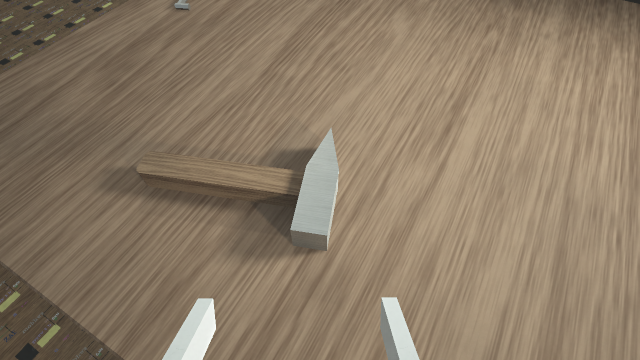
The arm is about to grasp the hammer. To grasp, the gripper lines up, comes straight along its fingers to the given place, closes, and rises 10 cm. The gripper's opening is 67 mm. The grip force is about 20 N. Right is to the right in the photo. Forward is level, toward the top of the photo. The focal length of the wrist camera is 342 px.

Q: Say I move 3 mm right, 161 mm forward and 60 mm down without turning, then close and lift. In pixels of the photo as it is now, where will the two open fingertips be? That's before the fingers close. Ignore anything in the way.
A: (272, 128) and (353, 127)

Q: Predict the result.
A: The fingers miss it, and close on air.
